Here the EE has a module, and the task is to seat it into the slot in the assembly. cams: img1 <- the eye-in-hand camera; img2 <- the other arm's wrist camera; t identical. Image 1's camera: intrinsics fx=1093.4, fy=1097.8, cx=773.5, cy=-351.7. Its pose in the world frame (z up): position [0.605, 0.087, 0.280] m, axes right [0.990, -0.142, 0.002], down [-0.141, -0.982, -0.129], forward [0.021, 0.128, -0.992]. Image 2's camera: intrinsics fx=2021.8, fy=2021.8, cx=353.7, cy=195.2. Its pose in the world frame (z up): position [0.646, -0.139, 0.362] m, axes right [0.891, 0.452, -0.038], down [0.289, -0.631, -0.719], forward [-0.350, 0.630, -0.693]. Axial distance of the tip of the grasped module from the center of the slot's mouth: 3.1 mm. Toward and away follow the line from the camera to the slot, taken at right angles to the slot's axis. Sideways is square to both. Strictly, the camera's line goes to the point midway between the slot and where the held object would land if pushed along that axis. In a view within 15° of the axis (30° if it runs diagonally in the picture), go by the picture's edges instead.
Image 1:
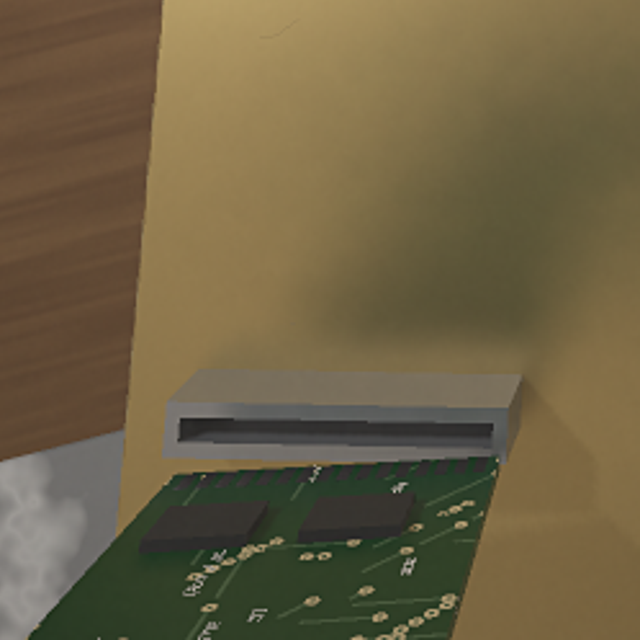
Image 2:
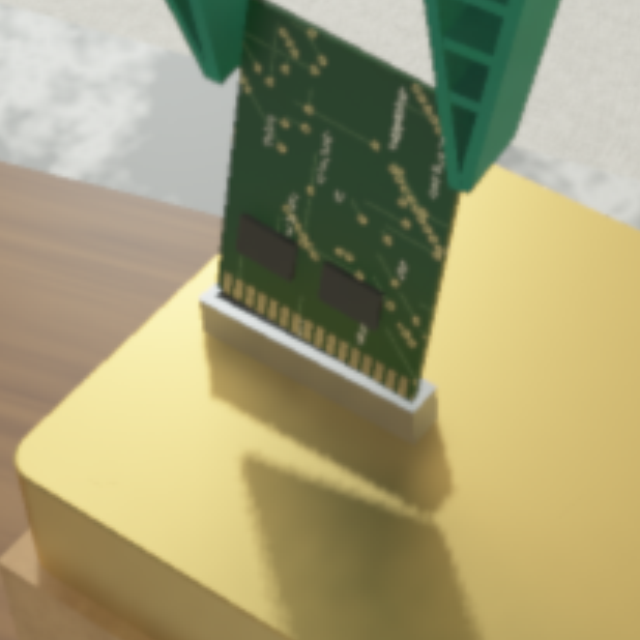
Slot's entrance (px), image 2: (314, 341)
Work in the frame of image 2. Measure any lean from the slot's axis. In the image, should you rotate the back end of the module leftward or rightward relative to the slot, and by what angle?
Leftward, 10°
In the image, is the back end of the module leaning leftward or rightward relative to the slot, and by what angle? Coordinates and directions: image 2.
Rightward, 10°
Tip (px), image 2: (314, 341)
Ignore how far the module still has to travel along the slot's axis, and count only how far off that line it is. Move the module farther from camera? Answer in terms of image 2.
Yes
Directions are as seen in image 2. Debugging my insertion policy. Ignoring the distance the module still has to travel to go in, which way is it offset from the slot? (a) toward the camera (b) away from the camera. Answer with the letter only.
a
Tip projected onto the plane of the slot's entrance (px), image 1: (350, 455)
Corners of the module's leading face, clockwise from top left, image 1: (175, 473), (500, 454), (499, 471), (173, 490)
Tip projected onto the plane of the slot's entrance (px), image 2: (315, 356)
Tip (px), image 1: (339, 472)
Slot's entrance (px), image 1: (335, 433)
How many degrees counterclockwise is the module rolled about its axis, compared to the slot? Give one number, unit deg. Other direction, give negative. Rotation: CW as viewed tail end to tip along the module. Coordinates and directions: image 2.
1
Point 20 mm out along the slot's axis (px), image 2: (307, 241)
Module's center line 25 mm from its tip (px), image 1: (259, 606)
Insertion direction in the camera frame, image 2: [0.04, 0.72, 0.69]
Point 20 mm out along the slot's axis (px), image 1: (250, 558)
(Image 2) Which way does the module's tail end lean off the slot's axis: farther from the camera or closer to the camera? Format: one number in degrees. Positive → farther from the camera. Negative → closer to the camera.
2
